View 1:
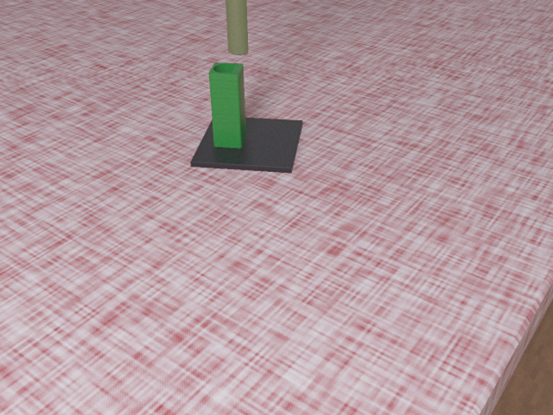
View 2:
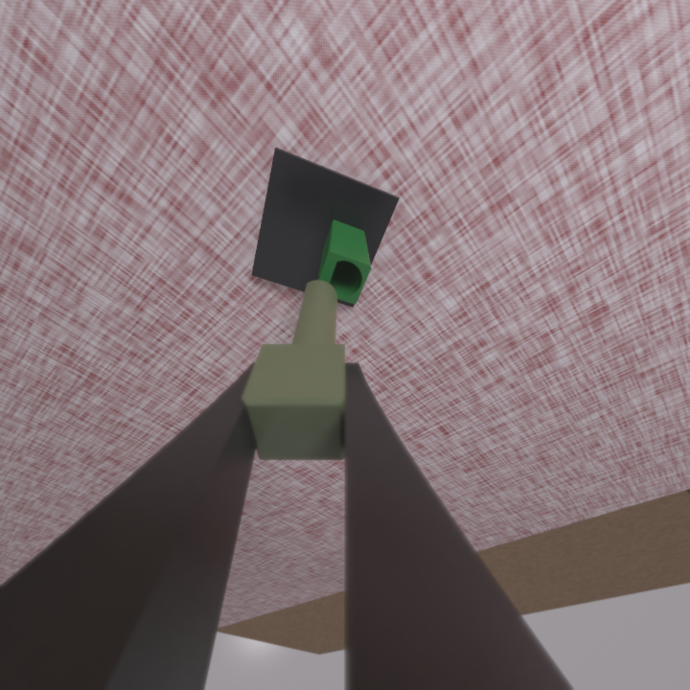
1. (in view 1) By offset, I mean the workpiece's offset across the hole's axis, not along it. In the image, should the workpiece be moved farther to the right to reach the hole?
No

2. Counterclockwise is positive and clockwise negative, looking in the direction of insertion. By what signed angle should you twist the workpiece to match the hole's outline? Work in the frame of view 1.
-20°

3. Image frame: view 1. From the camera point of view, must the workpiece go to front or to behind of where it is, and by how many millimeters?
To front, 4.5 mm

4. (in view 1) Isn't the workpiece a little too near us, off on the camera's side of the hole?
No
